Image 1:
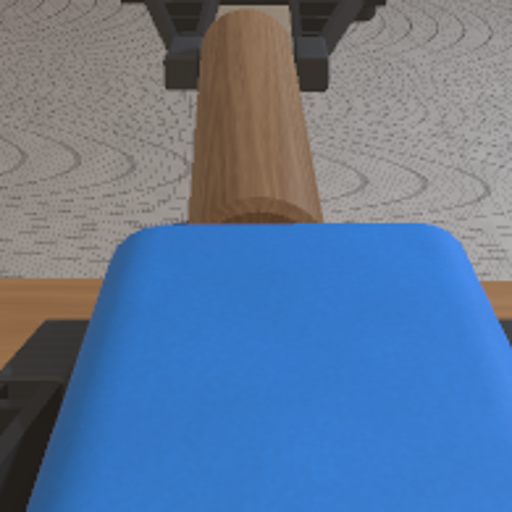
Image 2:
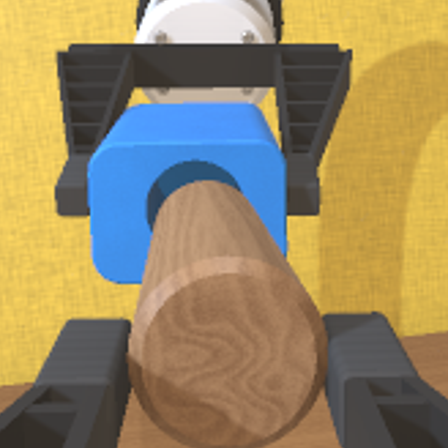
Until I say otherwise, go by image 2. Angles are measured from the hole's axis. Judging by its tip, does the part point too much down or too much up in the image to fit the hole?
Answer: down
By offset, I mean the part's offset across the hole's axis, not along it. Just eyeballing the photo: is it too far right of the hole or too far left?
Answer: It's too far right.
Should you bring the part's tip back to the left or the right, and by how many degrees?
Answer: The right, 2°
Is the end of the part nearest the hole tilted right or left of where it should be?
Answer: left
